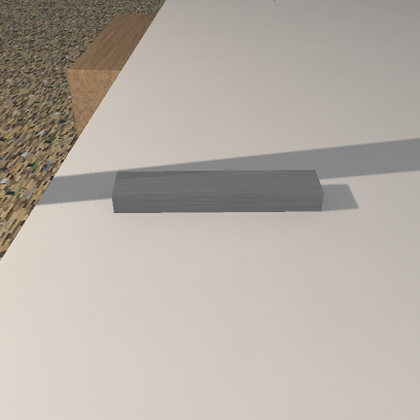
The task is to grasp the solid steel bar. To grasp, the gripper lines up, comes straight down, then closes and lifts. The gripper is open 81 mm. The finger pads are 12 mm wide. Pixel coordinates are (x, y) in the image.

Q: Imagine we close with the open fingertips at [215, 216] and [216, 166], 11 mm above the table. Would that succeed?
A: Yes.
